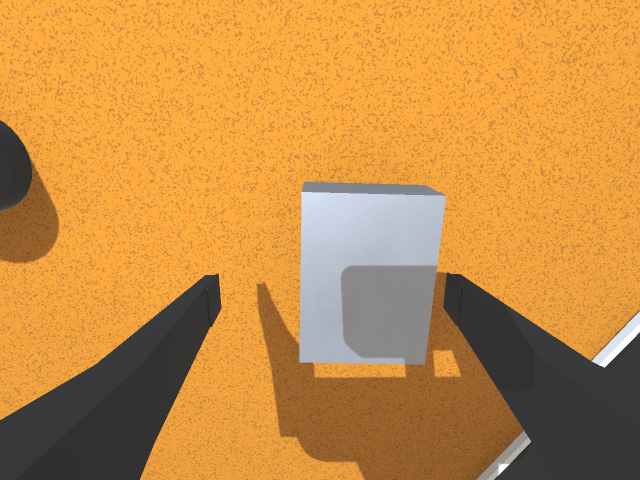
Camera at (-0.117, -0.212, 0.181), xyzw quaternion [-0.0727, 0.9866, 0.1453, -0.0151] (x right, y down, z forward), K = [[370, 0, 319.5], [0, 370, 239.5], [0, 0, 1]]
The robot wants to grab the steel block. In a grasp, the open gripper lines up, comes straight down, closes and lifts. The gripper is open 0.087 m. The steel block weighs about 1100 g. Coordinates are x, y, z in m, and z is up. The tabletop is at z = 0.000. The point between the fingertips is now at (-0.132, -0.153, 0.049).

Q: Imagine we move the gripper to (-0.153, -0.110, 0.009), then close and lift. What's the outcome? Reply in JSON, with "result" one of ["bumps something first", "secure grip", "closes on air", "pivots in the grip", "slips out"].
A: {"result": "pivots in the grip"}
